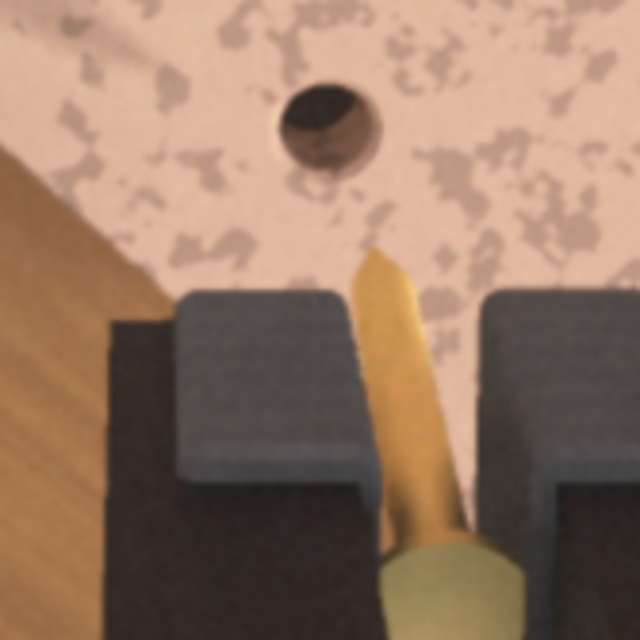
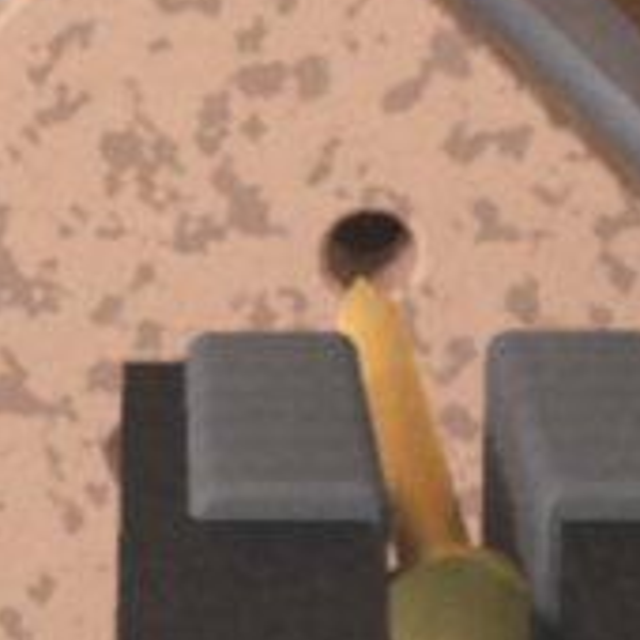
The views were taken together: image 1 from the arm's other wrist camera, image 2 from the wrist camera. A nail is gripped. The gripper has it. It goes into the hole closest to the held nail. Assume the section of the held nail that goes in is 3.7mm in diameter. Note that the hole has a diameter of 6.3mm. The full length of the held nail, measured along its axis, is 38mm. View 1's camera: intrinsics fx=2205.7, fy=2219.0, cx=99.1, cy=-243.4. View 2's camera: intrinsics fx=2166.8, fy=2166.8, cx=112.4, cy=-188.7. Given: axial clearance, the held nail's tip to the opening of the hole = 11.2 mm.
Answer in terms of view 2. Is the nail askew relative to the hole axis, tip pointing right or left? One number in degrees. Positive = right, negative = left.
-3

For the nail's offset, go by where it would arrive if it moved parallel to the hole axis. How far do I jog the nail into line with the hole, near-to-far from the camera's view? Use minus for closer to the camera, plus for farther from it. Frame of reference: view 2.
+3 mm

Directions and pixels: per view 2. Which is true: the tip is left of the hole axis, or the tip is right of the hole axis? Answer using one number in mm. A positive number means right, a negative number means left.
-1

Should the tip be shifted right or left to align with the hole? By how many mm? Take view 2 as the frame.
1 mm right

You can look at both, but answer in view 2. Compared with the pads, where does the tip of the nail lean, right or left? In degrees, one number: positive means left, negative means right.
1
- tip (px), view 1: [373, 249]
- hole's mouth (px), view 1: [326, 130]
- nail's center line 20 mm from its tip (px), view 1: [406, 415]
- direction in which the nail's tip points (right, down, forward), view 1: [0.03, -0.21, 0.98]
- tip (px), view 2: [360, 281]
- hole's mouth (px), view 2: [372, 257]
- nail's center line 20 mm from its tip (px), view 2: [402, 438]
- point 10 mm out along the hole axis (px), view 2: [382, 321]
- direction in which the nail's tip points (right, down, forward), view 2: [0.00, -0.20, 0.98]
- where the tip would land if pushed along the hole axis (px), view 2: [350, 211]
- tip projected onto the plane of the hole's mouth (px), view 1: [349, 176]

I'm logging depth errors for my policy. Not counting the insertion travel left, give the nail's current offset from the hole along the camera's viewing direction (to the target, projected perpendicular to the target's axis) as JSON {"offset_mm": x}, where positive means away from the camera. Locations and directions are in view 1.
{"offset_mm": 4}

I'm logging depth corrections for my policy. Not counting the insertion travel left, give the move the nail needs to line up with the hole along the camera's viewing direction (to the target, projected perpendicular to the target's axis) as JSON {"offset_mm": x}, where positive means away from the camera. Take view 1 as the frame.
{"offset_mm": -4}
